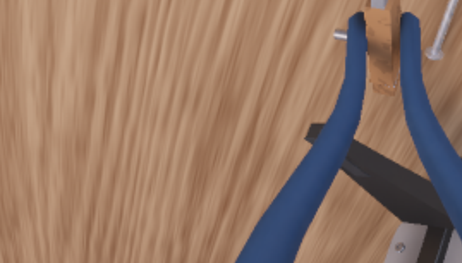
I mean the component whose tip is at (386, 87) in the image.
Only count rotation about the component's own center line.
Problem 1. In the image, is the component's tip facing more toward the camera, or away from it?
away
